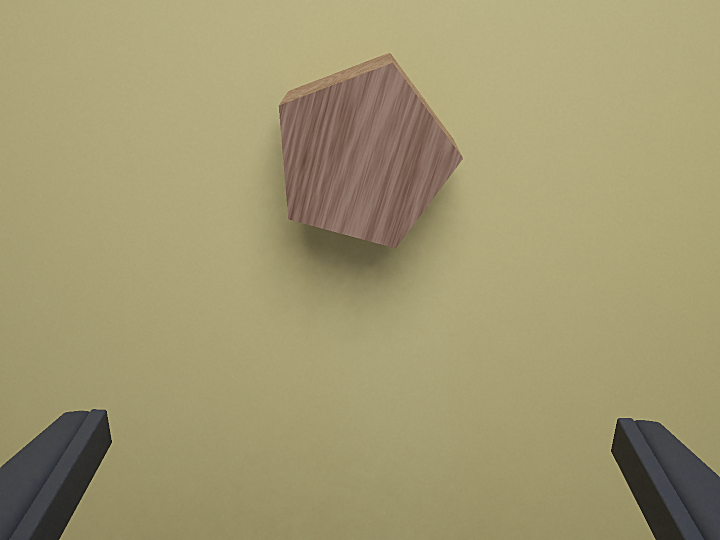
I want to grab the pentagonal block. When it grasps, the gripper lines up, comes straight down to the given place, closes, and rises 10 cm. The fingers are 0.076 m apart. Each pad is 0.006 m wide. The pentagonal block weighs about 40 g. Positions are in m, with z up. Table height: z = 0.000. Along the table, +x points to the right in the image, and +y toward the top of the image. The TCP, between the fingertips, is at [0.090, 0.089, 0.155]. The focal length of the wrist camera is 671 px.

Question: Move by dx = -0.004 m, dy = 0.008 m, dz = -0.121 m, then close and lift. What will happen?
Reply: The fingers miss it, and close on air.
